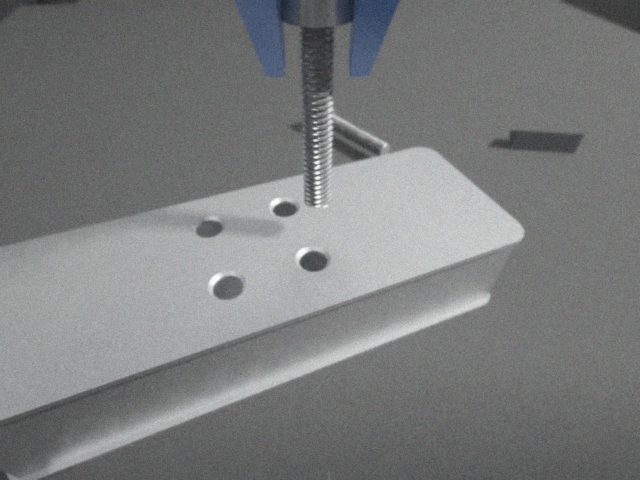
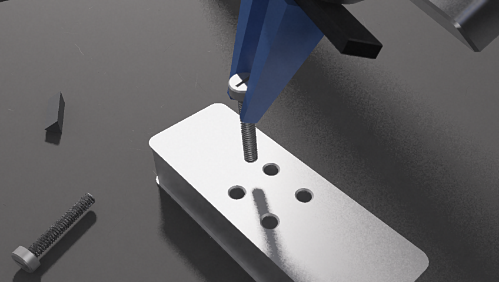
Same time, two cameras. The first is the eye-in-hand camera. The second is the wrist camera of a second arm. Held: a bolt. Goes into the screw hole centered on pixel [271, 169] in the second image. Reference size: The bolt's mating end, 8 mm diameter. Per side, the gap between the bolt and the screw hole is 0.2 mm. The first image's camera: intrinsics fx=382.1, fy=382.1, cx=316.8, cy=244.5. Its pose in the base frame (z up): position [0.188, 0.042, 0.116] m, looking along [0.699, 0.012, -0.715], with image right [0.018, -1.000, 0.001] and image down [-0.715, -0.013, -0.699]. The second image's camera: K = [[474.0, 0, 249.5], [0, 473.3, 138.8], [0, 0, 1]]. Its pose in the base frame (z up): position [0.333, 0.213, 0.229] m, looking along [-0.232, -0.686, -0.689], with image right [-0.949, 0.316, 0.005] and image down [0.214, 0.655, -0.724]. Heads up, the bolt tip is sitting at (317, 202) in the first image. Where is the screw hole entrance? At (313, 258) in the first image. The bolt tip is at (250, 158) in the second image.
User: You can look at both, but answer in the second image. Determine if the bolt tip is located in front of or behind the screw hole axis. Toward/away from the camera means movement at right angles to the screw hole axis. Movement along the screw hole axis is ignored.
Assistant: In front
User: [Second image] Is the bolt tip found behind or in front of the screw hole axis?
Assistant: In front
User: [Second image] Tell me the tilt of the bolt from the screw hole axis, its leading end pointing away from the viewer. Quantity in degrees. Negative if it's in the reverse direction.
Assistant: 2
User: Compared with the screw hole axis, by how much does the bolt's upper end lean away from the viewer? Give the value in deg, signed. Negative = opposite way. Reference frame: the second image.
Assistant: -2
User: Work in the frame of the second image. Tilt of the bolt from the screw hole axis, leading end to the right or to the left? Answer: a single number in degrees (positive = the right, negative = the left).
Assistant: 4
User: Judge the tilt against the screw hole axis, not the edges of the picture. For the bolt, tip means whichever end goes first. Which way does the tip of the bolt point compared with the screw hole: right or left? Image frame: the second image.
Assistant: Right
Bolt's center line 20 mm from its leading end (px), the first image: (317, 138)
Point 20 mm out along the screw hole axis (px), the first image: (312, 206)
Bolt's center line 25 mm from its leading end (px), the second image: (247, 124)
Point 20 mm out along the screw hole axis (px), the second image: (272, 143)
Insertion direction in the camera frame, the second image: [0.00, 0.72, 0.69]
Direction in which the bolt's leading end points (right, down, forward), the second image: [0.06, 0.71, 0.71]
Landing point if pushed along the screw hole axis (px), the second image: (250, 172)
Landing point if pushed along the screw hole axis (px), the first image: (317, 231)
